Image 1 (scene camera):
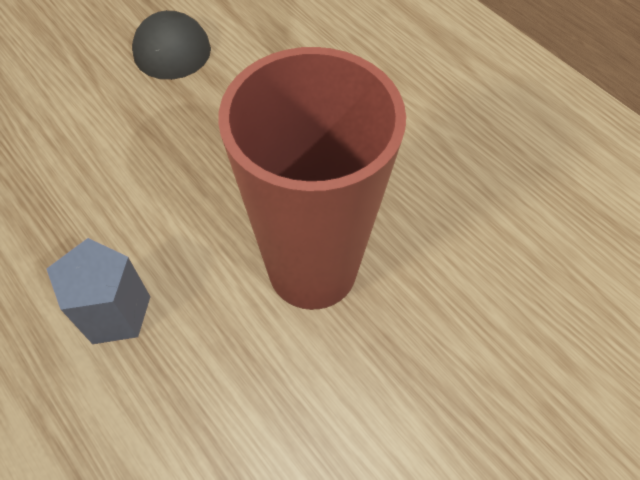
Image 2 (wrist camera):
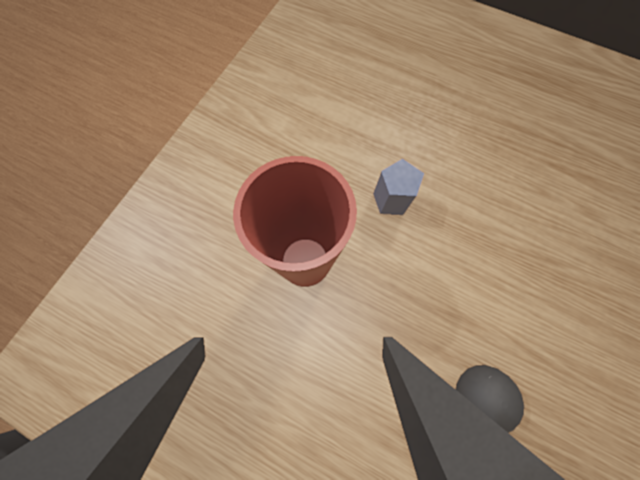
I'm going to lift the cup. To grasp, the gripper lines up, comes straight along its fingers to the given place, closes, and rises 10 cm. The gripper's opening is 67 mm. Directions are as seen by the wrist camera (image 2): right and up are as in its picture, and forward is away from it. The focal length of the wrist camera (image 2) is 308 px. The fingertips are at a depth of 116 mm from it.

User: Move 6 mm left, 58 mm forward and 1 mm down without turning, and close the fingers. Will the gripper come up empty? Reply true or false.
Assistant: true
